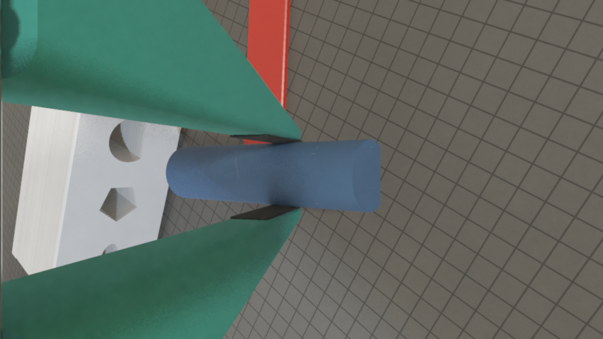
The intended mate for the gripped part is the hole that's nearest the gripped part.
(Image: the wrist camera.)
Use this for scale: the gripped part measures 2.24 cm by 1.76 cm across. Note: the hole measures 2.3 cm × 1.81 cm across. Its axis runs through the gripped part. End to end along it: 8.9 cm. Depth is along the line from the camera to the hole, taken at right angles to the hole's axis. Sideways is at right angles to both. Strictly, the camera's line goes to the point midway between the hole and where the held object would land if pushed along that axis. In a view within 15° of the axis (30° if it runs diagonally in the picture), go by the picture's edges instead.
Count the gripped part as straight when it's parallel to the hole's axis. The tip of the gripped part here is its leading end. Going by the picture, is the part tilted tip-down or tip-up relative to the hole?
tip-down
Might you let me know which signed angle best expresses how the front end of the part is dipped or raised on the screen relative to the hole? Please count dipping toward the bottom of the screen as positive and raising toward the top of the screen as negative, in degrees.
+17.9°
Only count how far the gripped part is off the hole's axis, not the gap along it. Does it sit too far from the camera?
Yes.
